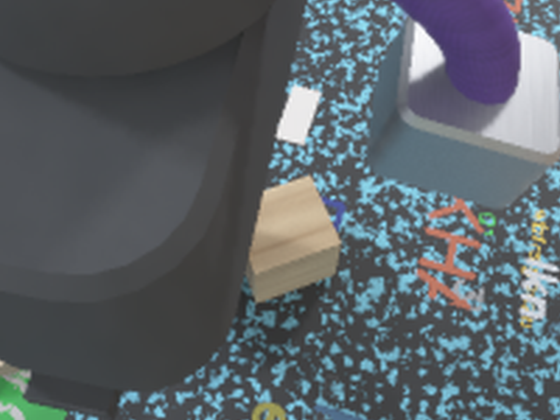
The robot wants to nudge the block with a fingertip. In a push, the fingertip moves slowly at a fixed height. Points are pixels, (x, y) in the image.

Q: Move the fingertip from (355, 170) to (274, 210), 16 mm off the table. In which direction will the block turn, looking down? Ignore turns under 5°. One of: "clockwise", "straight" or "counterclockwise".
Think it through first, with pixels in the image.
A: In the image, it goes mostly left.
The center of mass is at (283, 240).
The push's line passes above the center of mass.
Pushing left, above the center of mass, turns it counterclockwise.
Answer: counterclockwise
